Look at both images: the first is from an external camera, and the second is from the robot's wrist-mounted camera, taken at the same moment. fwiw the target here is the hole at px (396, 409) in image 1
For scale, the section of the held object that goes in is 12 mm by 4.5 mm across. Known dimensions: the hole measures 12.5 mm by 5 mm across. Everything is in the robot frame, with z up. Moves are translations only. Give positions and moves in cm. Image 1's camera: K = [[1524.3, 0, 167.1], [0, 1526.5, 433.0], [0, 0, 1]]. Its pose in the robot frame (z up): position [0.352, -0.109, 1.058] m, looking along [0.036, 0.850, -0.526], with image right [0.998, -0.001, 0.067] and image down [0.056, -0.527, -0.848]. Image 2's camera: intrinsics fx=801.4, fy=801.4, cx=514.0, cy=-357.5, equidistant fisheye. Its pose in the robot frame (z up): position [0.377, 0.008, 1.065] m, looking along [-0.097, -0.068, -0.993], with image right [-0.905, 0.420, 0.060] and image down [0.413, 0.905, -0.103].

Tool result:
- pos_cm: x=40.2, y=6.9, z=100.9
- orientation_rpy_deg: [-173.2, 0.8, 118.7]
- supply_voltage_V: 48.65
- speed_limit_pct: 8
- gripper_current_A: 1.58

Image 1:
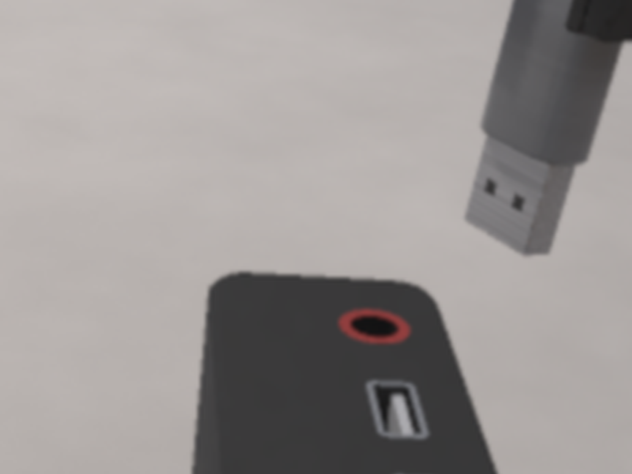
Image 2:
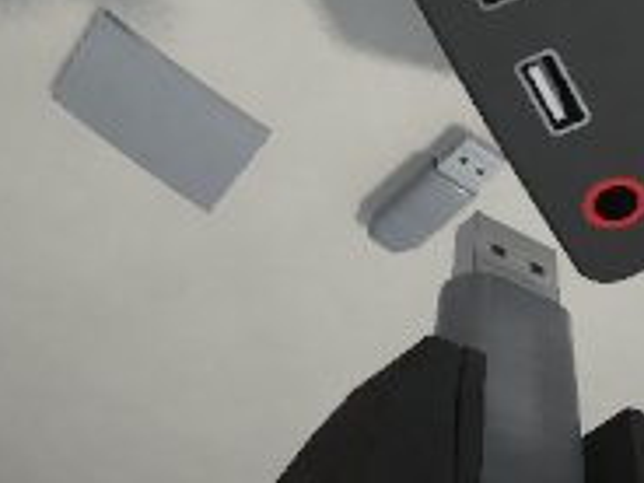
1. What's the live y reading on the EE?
6.9 cm

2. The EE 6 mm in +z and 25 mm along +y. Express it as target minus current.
x=0.0, y=2.5, z=0.6
